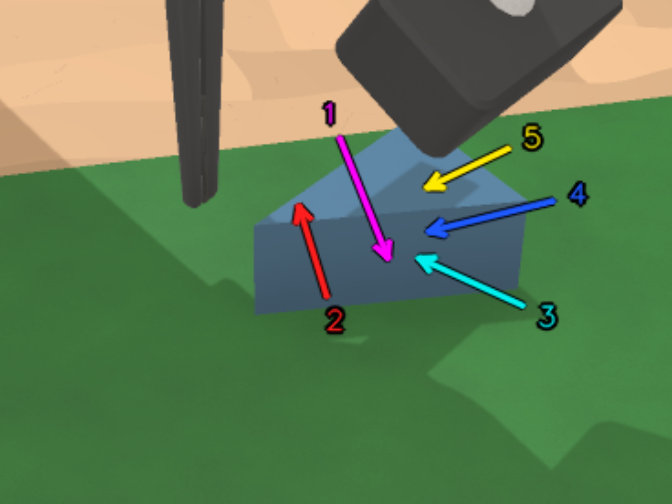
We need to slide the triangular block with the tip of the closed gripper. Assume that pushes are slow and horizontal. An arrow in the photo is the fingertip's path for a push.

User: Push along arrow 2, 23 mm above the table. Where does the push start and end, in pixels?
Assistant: From (326, 296) to (299, 206)

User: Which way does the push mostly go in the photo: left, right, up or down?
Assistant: up

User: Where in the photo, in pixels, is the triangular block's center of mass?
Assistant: (397, 222)

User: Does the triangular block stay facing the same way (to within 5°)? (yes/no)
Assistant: no
